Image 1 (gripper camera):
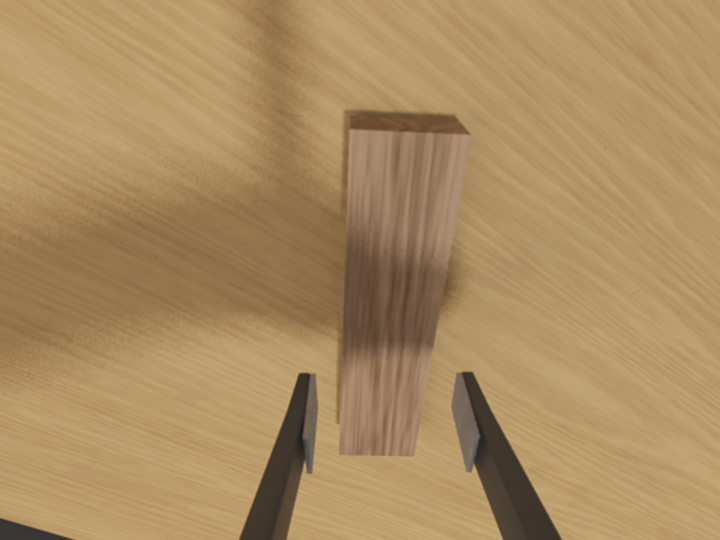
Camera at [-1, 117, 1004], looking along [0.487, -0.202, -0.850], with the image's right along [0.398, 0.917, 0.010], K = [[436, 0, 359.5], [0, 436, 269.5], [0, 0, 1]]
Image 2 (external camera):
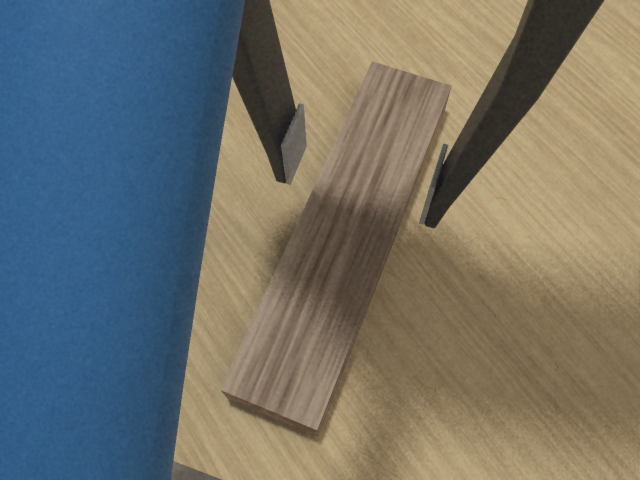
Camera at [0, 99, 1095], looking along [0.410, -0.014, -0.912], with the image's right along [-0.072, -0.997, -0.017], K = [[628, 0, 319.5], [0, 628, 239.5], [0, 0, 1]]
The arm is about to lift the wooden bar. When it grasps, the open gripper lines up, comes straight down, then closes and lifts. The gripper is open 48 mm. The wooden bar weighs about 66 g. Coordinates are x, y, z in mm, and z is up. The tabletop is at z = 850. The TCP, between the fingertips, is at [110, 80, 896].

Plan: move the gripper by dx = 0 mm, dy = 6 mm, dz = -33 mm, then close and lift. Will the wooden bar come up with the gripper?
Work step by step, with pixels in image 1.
Open fingertips: [336, 325] and [453, 324]
Their height above the table: 13 mm
Way in: clear.
The fingers overlap it by 5 mm from their tips.
Width at the pads: 37 mm
Once gripped, the pads press on it head-on.
Weight: about 66 g
Center of mass: [388, 318], 1 mm horizontally from the middle of where it's gripped
The pads can hold that.
Answer: Yes
